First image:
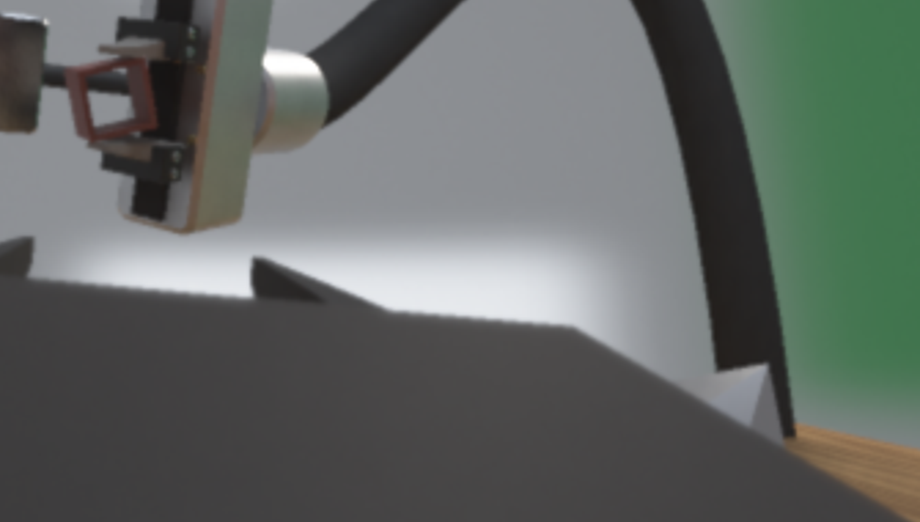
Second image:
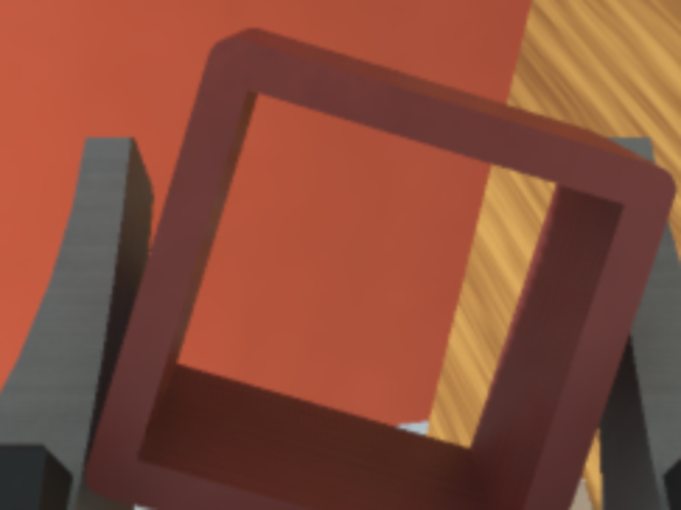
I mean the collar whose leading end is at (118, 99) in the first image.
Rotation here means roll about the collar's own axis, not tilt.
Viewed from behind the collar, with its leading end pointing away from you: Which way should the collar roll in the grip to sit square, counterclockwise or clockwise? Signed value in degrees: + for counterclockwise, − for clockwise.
17
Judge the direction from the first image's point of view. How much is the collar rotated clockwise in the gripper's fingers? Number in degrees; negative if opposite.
-17
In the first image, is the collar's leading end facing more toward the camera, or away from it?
Toward
